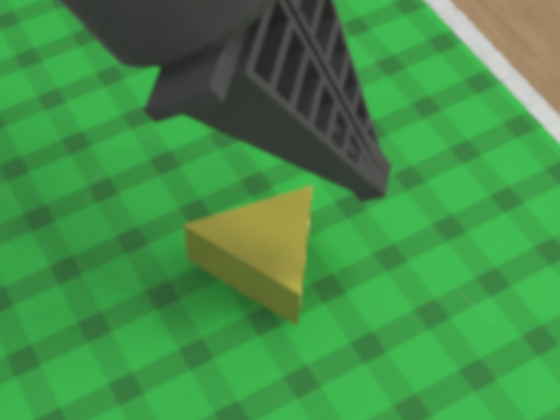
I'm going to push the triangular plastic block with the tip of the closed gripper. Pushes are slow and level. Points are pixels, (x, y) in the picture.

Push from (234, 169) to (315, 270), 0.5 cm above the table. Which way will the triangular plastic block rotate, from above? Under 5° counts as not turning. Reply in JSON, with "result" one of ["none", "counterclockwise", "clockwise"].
{"result": "clockwise"}
